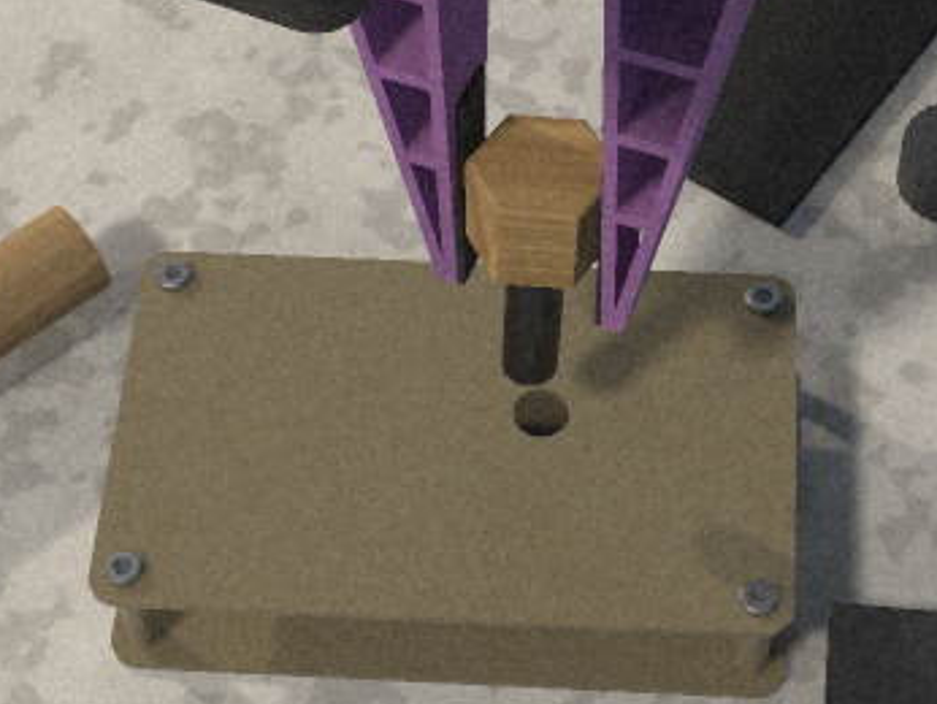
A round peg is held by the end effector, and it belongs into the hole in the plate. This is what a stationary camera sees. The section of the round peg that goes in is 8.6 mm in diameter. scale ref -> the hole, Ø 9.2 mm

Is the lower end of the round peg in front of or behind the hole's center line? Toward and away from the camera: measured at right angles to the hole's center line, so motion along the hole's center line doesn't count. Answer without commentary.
In front
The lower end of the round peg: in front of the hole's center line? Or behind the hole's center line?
In front
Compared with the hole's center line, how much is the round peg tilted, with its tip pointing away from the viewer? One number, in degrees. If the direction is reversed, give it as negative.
-4
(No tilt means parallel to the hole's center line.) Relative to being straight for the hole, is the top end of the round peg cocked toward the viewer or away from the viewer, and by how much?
Away from the viewer, 4°
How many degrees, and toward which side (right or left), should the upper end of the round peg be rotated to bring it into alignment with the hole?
4° to the left
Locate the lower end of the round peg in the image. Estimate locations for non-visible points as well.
[529, 367]
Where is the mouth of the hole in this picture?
[541, 412]
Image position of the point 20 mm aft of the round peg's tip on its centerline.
[534, 286]
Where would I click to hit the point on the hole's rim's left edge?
[512, 413]
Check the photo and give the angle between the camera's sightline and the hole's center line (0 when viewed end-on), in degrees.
32
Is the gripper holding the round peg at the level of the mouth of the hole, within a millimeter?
No
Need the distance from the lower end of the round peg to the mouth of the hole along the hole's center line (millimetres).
20
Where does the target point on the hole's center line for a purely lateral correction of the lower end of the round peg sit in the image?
[539, 346]
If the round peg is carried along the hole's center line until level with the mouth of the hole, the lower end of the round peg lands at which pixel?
[532, 433]
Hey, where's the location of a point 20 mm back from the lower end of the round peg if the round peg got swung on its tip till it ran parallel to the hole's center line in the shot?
[526, 293]
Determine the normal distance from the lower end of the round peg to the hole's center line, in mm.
4
